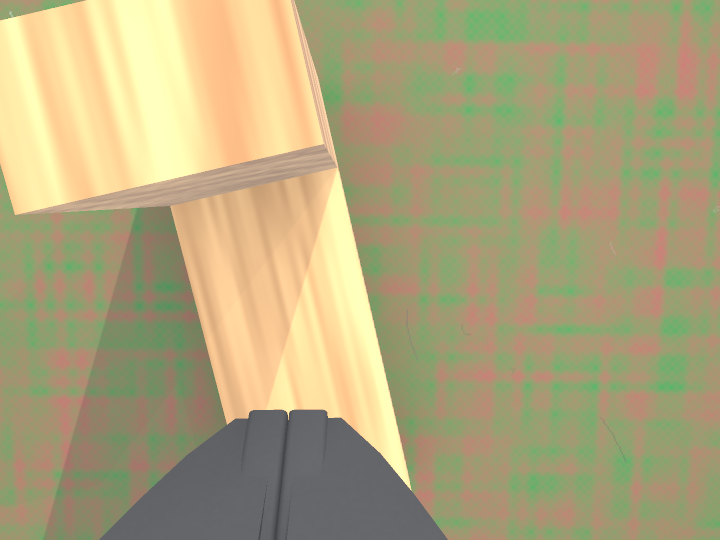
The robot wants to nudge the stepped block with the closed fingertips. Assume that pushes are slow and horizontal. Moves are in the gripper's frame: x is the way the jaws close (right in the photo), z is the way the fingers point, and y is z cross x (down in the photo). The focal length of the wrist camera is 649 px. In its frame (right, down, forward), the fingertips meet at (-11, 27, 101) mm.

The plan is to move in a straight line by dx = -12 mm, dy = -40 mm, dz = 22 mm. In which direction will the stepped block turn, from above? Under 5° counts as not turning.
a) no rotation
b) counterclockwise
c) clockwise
a

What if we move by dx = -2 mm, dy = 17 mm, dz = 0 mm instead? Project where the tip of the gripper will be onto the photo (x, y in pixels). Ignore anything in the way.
(284, 510)

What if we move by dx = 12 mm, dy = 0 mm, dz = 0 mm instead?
(366, 441)

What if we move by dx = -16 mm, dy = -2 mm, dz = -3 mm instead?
(183, 450)

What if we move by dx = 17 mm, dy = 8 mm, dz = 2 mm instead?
(400, 461)

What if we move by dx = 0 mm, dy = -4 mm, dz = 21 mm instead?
(298, 336)

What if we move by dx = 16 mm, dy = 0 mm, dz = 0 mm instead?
(396, 441)

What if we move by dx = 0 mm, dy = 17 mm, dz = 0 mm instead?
(297, 508)
